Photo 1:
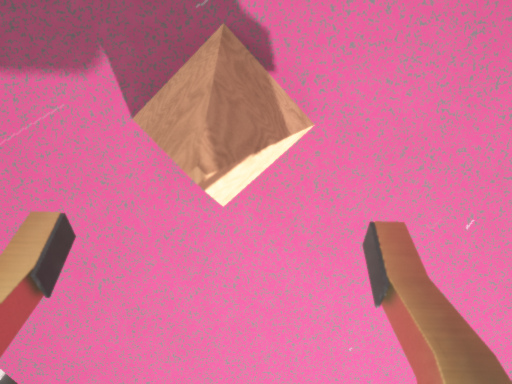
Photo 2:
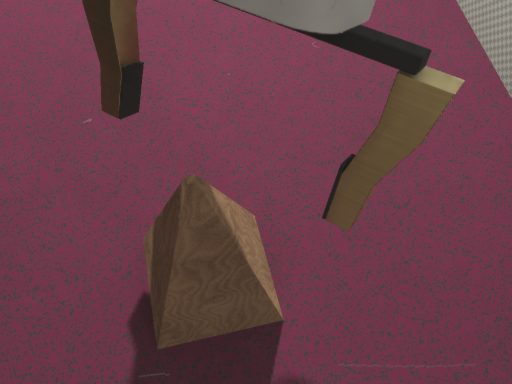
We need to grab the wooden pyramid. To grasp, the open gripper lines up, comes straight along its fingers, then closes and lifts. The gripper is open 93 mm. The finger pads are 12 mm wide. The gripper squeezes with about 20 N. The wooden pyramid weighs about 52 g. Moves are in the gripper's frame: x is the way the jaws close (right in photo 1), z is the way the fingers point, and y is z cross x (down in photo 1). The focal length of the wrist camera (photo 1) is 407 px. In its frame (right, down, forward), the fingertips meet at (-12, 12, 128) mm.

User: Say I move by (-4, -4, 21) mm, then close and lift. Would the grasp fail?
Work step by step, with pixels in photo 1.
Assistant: Open fingertips: (77, 170) and (346, 178)
Their height above the table: 43 mm
Way in: clear.
The fingers overlap it by 14 mm from their tips.
They meet a corner or a slope.
That's too steep for friction to hold.
Answer: Yes

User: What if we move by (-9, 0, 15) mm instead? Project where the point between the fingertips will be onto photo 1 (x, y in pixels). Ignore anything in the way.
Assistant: (197, 194)

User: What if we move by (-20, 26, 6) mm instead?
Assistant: (168, 259)
